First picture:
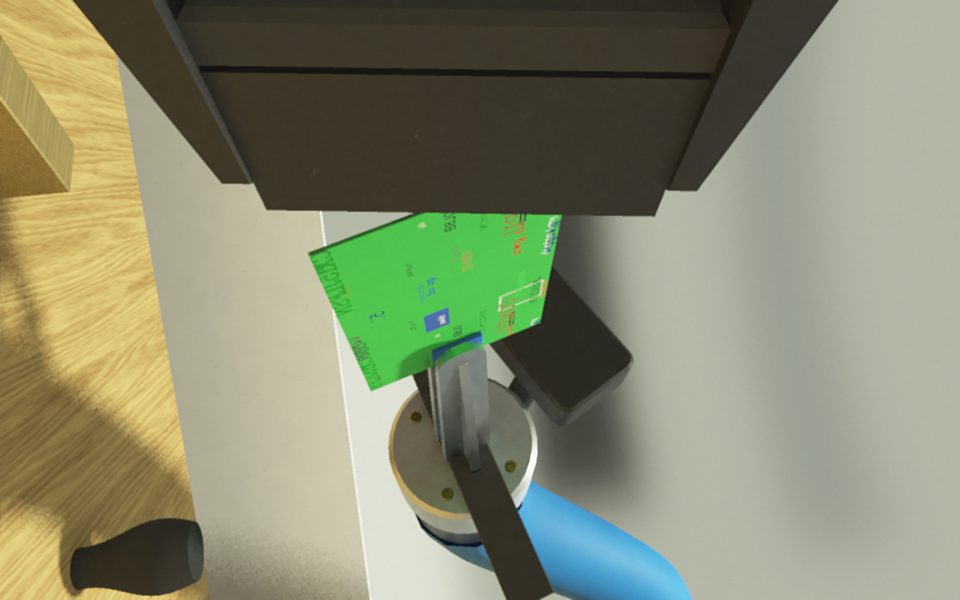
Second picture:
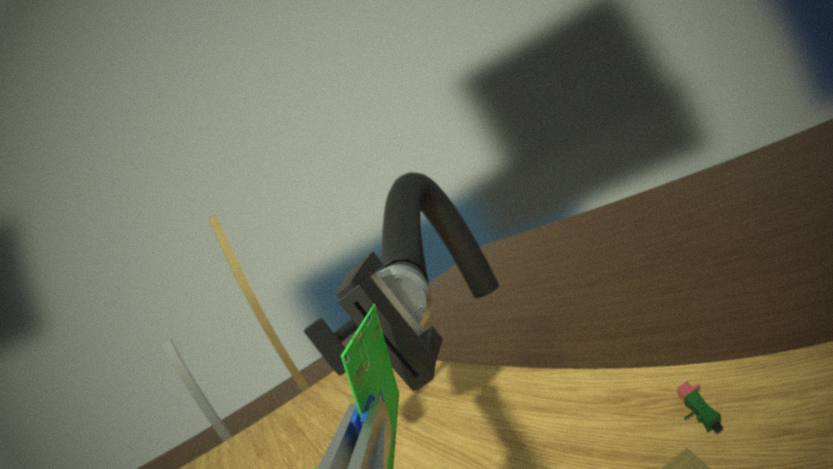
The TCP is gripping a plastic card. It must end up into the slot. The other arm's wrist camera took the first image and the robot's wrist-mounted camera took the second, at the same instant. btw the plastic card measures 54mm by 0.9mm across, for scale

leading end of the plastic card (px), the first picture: (444, 203)
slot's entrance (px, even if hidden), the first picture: (461, 177)
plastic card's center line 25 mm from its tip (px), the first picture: (448, 262)
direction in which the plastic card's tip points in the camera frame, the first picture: [0.00, -0.40, -0.91]
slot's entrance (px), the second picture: (386, 340)
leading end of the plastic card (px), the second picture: (386, 350)
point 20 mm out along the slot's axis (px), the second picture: (382, 352)
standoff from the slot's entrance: 6 mm
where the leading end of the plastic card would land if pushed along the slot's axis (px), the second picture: (387, 347)
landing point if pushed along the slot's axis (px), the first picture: (442, 185)

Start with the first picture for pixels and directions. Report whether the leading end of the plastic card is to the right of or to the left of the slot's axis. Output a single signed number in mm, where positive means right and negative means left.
-4

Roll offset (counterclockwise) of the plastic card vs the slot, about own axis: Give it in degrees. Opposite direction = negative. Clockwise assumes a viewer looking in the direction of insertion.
-24.6

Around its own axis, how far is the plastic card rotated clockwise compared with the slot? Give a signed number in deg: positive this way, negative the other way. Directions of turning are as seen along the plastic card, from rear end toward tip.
24.6

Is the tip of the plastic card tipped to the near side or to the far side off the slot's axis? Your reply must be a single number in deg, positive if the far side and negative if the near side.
-1.4

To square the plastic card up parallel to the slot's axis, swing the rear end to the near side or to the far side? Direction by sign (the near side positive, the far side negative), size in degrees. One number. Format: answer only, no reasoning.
1.4

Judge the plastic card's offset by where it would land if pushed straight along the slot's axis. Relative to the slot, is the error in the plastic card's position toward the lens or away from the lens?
Toward the lens

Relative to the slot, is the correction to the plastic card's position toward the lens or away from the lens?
Away from the lens

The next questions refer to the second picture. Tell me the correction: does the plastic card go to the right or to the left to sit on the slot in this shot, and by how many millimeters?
To the left, 2 millimeters

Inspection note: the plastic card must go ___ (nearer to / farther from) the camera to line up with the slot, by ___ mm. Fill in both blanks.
Nearer to, 3 mm

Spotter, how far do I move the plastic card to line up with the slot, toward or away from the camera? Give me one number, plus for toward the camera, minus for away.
+3 mm
